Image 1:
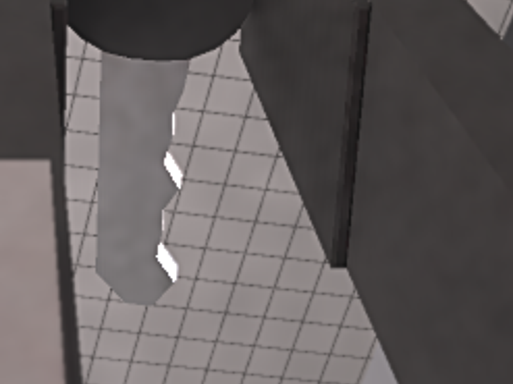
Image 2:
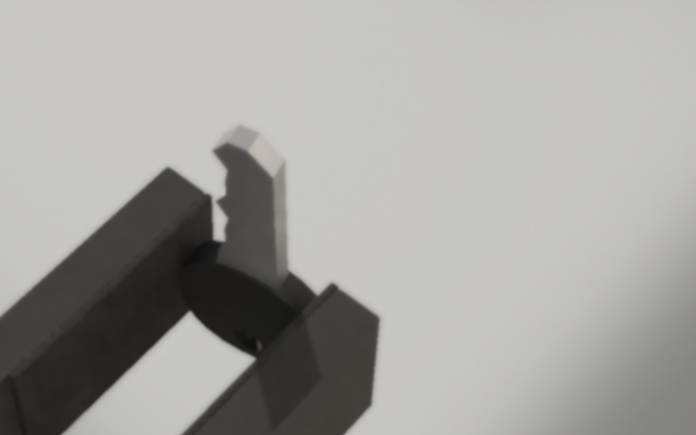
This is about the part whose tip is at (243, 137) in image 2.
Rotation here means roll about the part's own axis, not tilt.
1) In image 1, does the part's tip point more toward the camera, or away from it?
away
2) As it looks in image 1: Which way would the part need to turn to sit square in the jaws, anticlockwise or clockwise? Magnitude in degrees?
anticlockwise, 12°
